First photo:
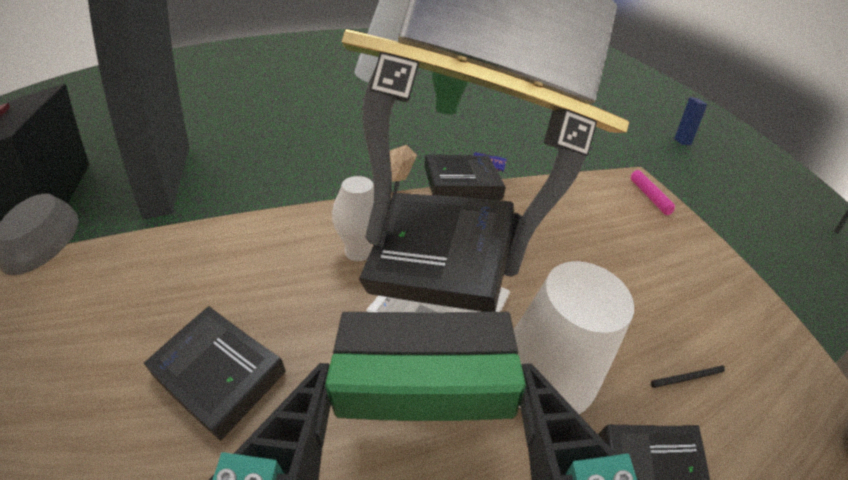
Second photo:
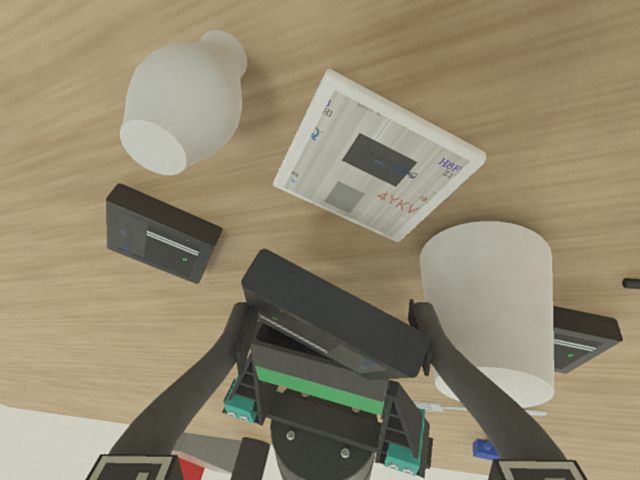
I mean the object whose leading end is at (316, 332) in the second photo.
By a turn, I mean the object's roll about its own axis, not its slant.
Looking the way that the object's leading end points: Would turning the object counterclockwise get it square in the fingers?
Yes
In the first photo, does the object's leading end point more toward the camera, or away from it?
Toward
